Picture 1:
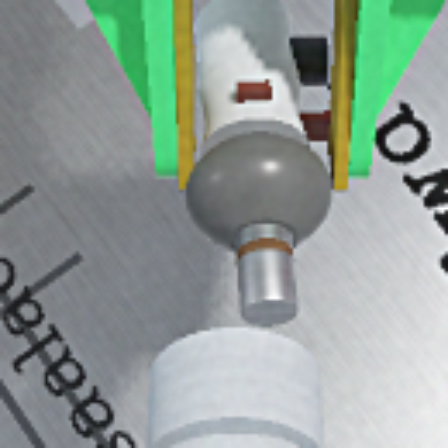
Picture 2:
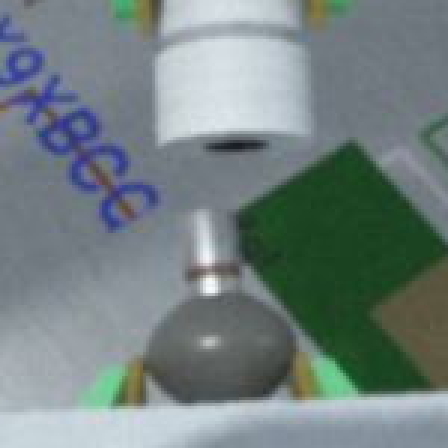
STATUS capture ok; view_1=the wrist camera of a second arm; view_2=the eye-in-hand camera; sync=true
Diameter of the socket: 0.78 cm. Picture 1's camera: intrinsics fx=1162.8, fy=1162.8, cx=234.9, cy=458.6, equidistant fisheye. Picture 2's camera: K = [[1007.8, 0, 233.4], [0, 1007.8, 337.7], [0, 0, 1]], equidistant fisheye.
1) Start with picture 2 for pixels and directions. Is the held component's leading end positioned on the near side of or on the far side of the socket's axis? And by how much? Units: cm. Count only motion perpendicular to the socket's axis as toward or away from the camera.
0.11 cm to the near side

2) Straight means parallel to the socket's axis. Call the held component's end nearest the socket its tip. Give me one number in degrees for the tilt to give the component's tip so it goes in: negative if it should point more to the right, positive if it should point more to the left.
-4°

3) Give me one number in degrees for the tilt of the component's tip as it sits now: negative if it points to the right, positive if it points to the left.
+4°

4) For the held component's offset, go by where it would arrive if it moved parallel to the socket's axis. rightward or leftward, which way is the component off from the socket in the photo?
leftward

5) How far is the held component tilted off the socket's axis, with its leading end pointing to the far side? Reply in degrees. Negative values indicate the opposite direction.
9

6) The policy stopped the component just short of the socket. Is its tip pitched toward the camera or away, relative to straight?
Its tip is pitched away from the camera.

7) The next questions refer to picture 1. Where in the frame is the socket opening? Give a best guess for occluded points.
[235, 379]

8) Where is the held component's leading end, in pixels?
[269, 313]

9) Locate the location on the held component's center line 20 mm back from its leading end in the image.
[257, 176]

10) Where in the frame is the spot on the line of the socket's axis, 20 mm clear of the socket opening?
[235, 248]

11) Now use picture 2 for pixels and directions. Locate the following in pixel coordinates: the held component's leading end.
[206, 216]

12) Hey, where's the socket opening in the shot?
[236, 146]

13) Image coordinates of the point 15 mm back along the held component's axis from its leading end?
[219, 335]

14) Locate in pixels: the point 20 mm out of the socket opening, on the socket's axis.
[243, 304]

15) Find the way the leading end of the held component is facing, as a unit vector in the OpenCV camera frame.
[-0.11, -0.98, 0.14]

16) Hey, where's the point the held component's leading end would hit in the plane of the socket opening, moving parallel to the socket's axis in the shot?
[203, 146]

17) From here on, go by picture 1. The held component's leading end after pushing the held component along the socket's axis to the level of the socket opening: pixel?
[271, 374]

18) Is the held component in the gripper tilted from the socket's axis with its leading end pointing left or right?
Right
